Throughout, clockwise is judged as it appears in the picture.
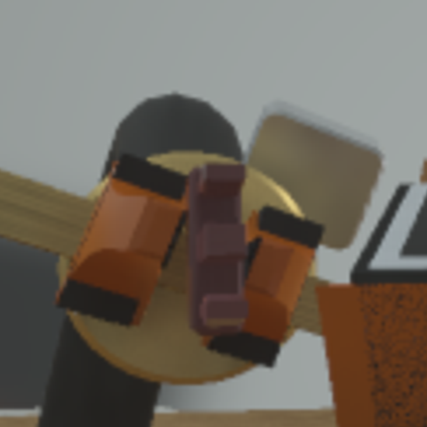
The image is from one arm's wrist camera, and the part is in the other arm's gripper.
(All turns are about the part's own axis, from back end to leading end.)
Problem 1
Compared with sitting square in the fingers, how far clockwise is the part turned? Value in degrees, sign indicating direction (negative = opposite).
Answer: -21
